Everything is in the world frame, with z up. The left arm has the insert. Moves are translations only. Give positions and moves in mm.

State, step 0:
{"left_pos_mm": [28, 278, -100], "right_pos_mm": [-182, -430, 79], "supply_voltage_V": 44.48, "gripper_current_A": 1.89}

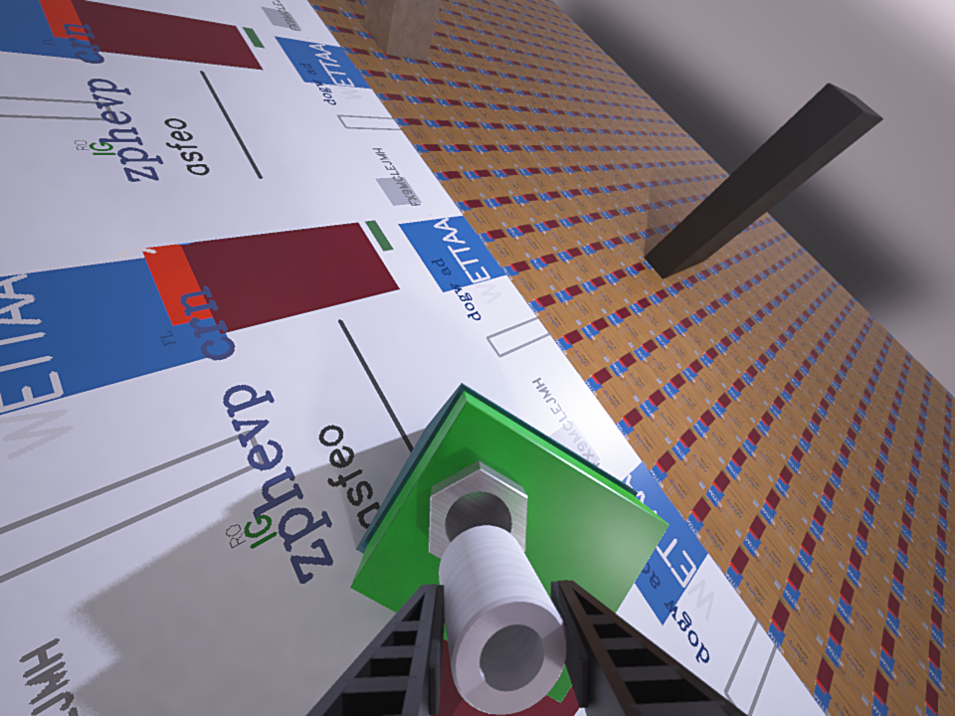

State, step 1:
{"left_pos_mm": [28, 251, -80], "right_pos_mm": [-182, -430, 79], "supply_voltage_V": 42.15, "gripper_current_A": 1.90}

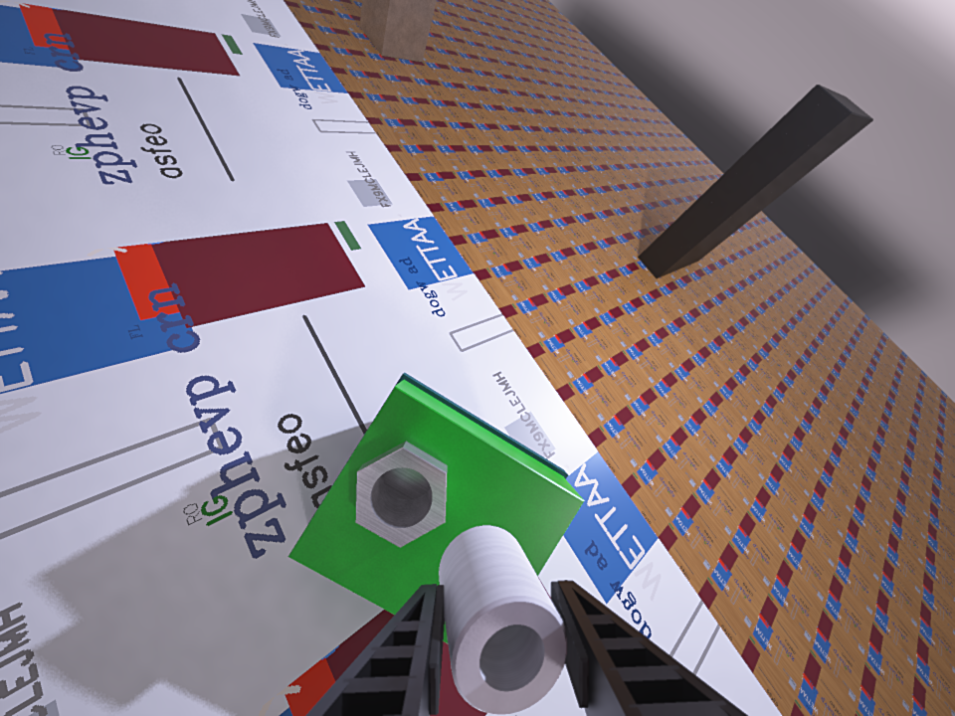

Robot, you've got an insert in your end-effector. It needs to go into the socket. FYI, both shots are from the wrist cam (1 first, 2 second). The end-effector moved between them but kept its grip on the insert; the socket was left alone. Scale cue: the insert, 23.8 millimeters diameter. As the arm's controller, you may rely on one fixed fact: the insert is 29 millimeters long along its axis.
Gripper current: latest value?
1.90 A
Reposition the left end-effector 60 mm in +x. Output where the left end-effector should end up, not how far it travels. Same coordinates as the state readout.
[88, 251, -80]
